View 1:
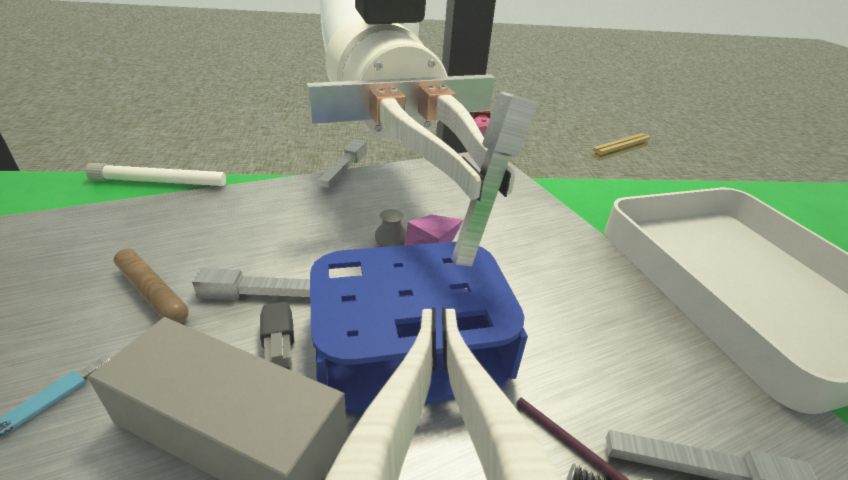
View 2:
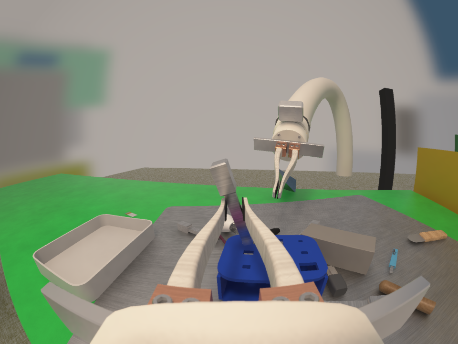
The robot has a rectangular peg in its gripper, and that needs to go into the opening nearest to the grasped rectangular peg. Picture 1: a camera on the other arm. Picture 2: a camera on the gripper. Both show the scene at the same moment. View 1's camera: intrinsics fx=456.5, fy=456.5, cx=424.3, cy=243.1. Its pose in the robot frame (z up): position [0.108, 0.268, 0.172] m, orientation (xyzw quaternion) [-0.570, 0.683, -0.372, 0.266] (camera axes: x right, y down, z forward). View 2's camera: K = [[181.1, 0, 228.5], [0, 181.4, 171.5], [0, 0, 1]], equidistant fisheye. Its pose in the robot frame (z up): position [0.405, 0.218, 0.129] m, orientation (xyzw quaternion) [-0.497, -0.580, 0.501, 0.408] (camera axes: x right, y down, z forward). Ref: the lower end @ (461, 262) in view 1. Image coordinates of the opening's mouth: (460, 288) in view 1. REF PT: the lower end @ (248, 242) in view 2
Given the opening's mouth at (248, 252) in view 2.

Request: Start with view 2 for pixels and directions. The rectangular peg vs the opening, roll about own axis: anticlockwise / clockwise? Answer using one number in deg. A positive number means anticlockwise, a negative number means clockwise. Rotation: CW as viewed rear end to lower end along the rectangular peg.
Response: +4
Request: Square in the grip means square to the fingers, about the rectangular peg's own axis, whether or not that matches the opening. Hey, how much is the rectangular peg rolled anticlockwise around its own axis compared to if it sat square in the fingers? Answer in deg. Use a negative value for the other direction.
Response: -3
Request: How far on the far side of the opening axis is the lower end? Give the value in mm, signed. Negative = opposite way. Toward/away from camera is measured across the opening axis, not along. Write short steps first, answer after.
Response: View 2: lower end at (248, 242), opening at (248, 252)
View 1: lower end at (461, 262), opening at (460, 288)
Let g be the gap along the axis, d the offset away from view 2's camera, and s the offset to the right in view 2
s ≈ -0.3 mm
In view 2 it looks 8.8 mm out along the axis: 0.82 g + 0.57 d = 8.8
In view 1 it looks 11.8 mm out along the axis: 0.76 g - 0.59 d - 0.27 s = 11.8
Solving: g = 12.9 mm, d = -3.2 mm
So: -3.2
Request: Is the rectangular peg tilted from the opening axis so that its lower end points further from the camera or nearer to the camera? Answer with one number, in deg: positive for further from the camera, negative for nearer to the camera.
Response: +11
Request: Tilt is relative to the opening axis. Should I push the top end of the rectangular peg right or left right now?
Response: Right
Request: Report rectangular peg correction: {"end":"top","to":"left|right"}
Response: {"end":"top","to":"right"}
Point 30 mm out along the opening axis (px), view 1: (467, 236)
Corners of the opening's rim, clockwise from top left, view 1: (449, 284), (467, 282), (471, 291), (452, 293)
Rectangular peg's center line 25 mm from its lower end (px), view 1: (478, 212)
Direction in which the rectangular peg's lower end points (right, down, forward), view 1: [-0.28, 0.90, 0.34]
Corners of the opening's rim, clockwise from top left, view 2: (243, 250), (253, 250), (253, 254), (243, 254)
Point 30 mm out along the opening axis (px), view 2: (249, 224)
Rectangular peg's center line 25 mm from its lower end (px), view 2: (240, 221)
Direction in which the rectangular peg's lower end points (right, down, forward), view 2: [0.32, 0.90, 0.30]
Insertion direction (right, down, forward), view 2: [0.03, 0.99, 0.17]
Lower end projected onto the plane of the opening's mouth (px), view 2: (248, 254)
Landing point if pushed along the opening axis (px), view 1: (458, 283)
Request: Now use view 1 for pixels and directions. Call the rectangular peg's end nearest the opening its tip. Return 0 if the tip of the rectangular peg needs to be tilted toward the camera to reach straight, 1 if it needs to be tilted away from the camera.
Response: 1
